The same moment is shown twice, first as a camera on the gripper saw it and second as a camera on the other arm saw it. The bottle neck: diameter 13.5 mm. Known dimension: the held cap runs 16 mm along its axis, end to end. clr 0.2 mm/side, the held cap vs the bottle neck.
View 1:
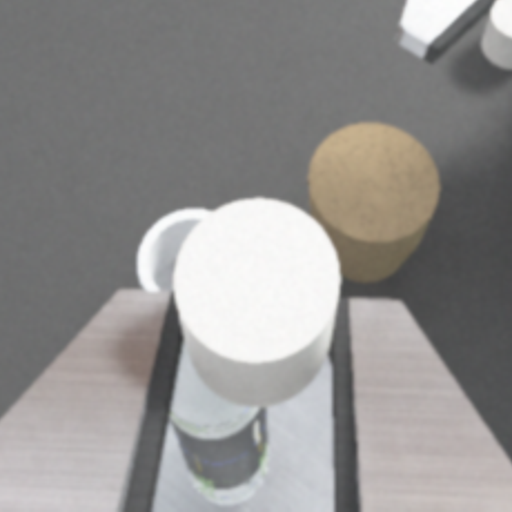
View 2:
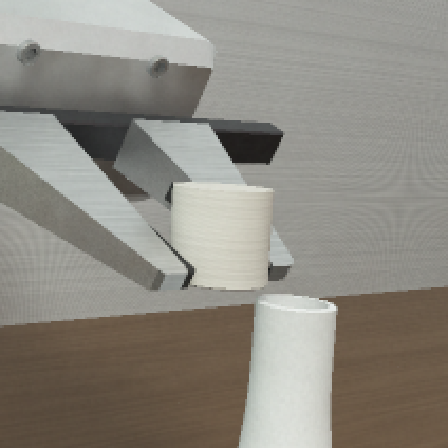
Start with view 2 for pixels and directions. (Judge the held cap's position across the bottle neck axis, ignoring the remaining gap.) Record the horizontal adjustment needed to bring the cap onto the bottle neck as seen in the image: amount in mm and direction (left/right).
13.4 mm right
